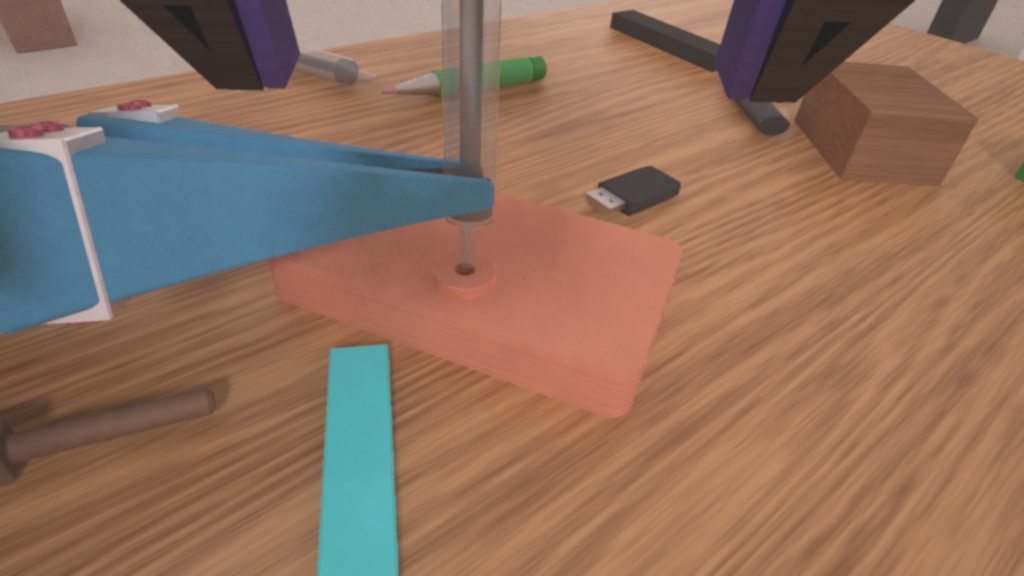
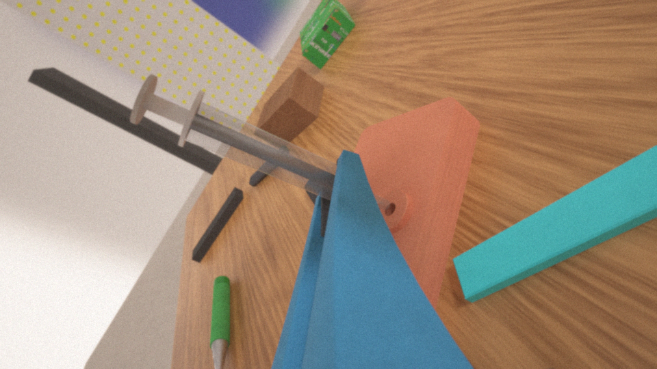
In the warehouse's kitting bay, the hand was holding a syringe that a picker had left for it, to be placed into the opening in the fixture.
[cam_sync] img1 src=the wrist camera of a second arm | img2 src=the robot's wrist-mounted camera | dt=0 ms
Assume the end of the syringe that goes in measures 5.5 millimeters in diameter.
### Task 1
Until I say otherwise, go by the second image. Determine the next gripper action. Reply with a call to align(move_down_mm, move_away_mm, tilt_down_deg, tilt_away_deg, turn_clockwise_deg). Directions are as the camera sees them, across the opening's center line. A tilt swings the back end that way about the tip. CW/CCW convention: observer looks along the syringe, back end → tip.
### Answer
align(0.5, -1.1, -7, -5, 0)

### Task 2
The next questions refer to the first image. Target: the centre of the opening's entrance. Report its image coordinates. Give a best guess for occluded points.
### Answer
(464, 269)

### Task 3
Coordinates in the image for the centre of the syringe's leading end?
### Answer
(469, 264)

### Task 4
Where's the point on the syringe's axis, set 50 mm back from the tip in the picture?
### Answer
(470, 88)

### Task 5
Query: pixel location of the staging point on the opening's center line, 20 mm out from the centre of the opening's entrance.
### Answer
(466, 211)

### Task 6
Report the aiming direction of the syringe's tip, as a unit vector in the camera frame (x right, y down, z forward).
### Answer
[-0.04, 0.86, 0.51]

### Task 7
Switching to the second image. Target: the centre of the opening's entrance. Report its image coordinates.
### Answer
(390, 209)

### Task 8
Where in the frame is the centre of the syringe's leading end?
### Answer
(386, 205)

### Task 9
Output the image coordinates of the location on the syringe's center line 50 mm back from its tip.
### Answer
(278, 158)

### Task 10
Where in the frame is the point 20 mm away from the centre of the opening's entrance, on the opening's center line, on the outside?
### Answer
(354, 187)

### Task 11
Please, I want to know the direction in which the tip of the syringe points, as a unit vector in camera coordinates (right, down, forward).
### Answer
[0.86, 0.37, 0.36]

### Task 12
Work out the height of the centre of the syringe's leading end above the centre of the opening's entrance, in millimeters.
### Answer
1.6 mm

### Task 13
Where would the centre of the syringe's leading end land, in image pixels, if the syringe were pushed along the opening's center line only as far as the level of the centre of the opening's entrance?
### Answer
(389, 207)

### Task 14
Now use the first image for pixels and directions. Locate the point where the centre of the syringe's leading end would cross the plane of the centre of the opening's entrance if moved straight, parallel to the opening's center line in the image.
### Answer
(469, 268)
